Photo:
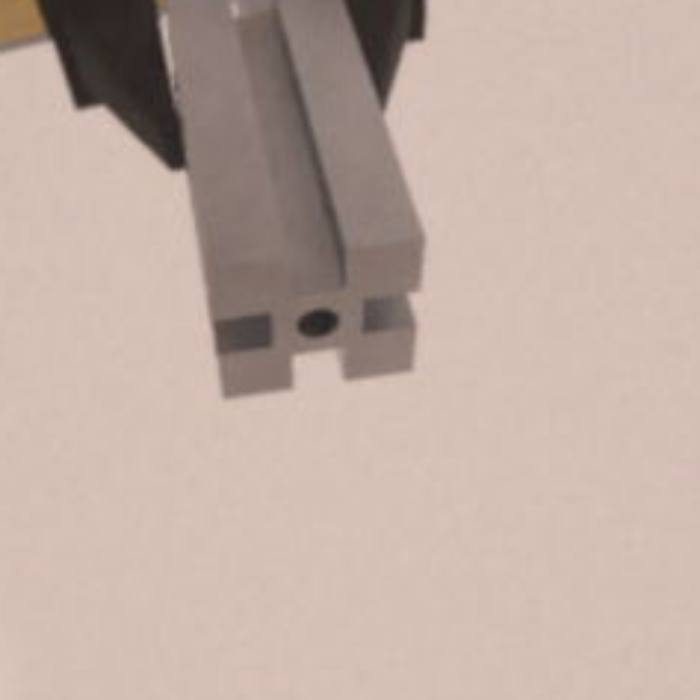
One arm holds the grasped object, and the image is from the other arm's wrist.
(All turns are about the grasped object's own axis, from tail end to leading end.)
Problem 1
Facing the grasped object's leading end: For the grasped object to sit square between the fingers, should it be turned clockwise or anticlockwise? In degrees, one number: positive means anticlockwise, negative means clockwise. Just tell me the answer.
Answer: 5
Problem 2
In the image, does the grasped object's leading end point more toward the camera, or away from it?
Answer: toward
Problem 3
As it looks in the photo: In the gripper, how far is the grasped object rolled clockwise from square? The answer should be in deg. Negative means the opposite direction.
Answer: 5
